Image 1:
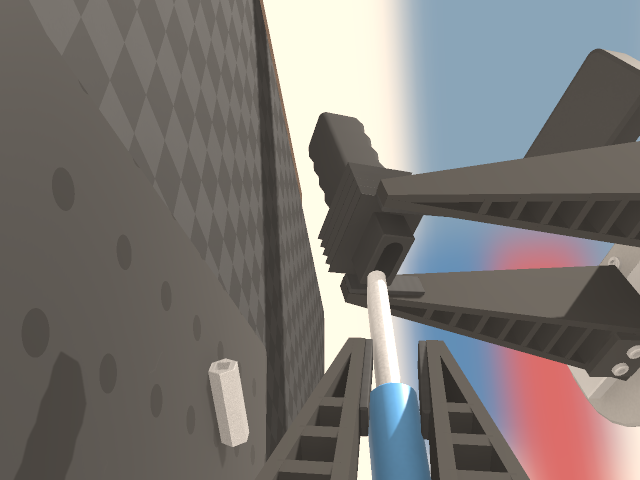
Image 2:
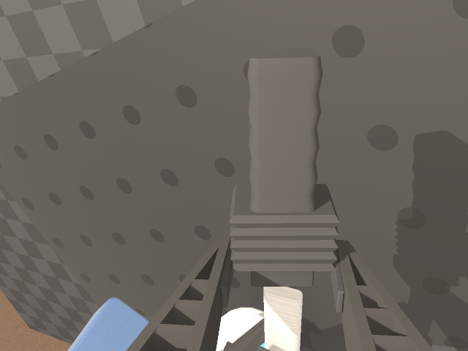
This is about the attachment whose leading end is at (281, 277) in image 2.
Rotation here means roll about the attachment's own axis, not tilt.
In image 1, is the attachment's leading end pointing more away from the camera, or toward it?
Toward
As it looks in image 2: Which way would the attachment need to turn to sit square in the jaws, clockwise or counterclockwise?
Clockwise
